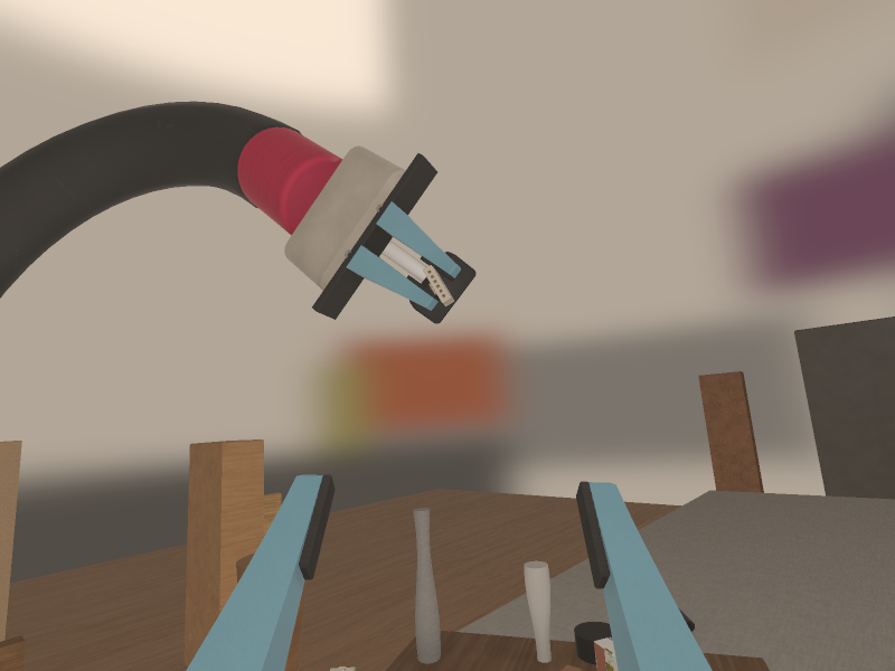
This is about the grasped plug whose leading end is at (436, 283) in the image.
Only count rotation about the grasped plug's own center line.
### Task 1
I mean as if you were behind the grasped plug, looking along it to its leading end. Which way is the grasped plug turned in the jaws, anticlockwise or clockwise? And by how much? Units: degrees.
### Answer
anticlockwise, 23°
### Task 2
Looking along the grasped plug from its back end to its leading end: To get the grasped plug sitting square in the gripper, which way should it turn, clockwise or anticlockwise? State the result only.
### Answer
clockwise
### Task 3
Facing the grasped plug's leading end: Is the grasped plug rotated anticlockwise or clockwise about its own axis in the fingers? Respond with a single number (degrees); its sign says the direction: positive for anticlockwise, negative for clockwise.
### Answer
-23
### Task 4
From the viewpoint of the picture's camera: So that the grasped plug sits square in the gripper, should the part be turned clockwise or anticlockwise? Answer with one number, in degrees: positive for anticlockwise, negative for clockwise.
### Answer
23
